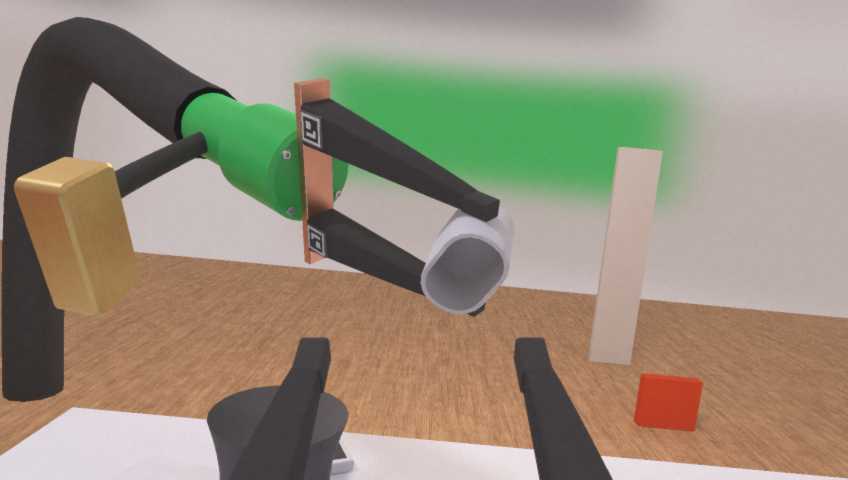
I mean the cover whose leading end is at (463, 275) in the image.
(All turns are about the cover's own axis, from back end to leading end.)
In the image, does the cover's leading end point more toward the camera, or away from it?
toward

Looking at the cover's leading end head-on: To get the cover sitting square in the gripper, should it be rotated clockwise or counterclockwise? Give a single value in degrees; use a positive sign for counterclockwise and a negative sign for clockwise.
29

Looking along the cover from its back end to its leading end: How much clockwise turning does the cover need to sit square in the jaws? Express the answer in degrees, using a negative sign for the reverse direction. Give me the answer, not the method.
29

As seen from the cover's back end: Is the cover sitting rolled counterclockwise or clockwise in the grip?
counterclockwise
